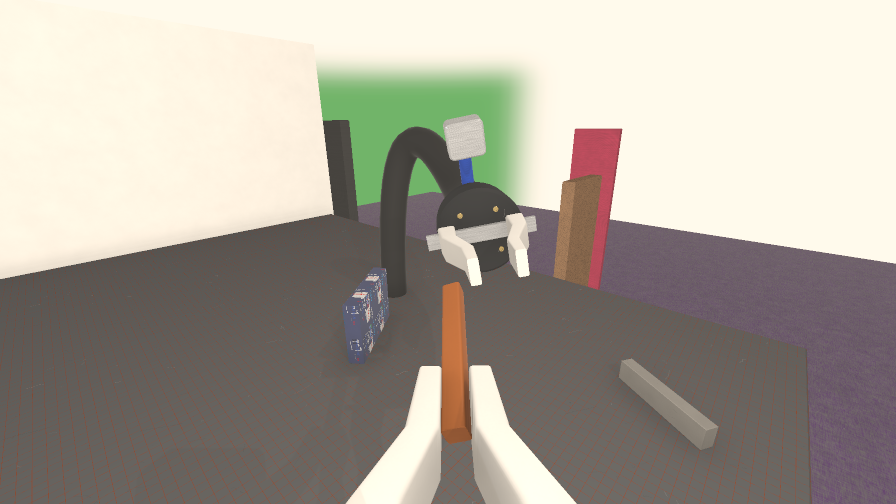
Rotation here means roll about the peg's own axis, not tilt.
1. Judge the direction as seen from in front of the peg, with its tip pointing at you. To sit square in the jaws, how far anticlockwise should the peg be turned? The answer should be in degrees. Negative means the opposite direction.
19
